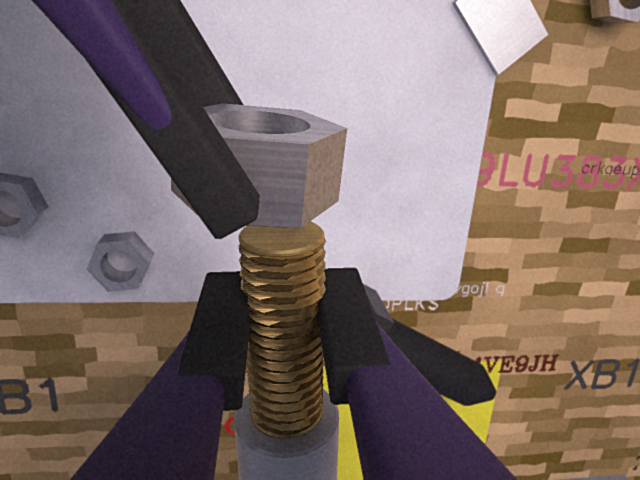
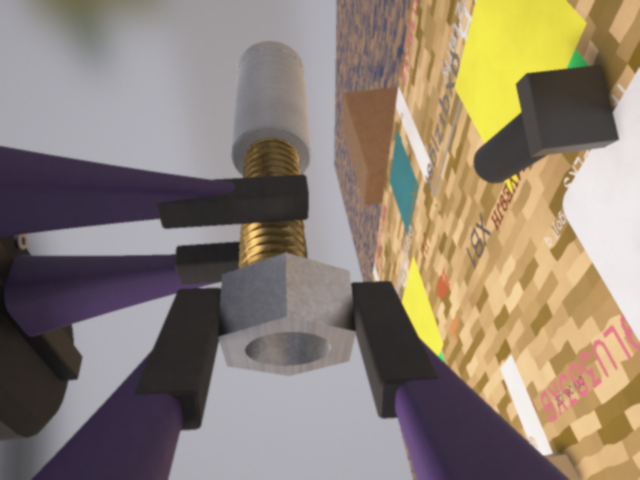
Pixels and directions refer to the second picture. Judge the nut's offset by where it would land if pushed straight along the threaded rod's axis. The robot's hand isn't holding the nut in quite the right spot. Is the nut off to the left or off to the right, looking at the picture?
It's off to the right.
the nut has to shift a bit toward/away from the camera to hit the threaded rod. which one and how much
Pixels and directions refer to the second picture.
away, 4.4 mm
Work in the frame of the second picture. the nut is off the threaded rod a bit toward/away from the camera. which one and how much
toward, 4.4 mm
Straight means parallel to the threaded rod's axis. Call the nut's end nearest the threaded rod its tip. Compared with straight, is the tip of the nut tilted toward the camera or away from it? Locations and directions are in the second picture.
The tip is tilted 5° toward the camera.
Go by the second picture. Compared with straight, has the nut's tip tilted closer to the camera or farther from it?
Closer to the camera.
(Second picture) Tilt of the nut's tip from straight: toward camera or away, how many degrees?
Toward, 5°
